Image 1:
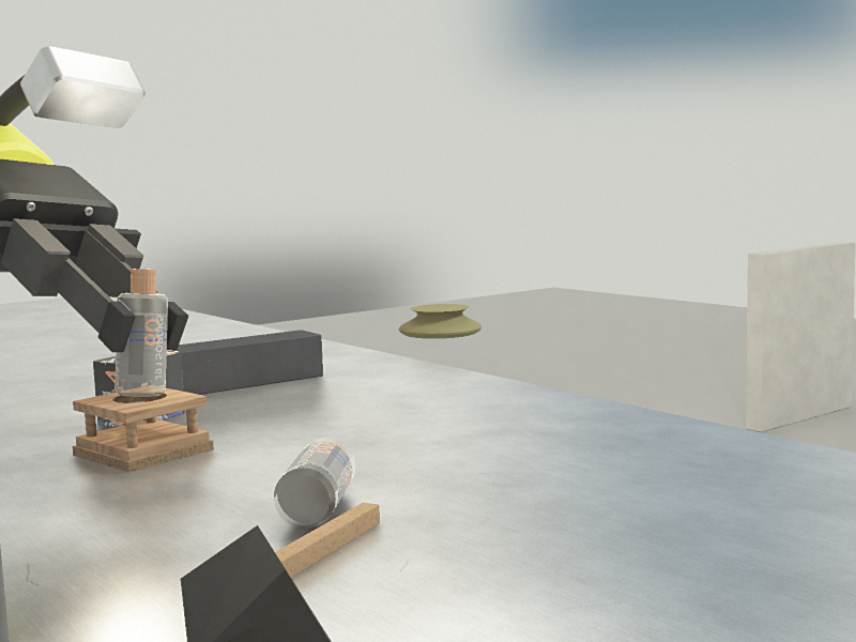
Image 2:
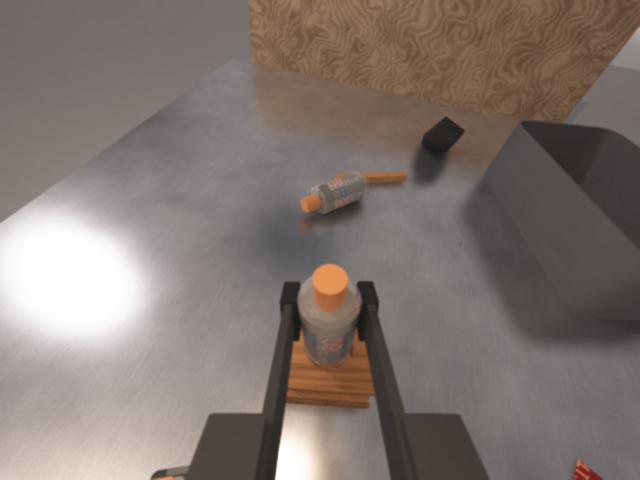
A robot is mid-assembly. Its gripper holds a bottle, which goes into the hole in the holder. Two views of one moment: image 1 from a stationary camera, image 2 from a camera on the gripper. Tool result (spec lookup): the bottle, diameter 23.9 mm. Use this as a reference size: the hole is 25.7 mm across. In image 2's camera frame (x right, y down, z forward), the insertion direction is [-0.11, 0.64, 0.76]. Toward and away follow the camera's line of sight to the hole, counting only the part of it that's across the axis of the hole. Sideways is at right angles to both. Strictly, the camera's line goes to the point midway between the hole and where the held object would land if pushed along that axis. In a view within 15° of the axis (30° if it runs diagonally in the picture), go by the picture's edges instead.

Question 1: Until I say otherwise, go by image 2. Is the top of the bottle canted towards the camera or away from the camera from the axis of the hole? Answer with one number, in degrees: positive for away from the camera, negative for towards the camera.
-3
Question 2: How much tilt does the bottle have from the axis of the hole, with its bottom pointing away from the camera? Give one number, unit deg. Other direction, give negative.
3
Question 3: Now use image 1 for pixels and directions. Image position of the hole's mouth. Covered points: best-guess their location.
(139, 397)
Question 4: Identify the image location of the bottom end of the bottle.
(140, 394)
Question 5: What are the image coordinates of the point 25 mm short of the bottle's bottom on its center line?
(141, 343)
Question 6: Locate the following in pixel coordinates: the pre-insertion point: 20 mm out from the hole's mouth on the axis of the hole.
(136, 357)
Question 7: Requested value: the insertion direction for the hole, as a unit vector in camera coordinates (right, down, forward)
[0.03, 0.99, 0.14]
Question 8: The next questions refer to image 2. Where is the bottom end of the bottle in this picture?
(328, 342)
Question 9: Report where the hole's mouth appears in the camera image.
(328, 343)
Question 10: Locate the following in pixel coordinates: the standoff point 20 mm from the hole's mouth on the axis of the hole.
(334, 327)
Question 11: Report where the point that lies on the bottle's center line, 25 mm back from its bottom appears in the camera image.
(328, 322)
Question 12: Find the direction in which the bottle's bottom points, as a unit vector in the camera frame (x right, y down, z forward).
[0.01, 0.64, 0.77]
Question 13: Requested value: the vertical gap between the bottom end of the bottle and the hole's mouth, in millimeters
1.4
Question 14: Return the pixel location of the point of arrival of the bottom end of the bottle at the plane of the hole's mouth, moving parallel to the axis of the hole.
(327, 343)
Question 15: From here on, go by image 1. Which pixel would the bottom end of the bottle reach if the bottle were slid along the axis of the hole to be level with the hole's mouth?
(140, 397)
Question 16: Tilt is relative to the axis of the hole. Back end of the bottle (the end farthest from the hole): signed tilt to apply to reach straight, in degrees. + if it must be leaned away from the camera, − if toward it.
-4°
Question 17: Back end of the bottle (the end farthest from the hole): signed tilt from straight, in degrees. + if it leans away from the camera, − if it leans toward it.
4°
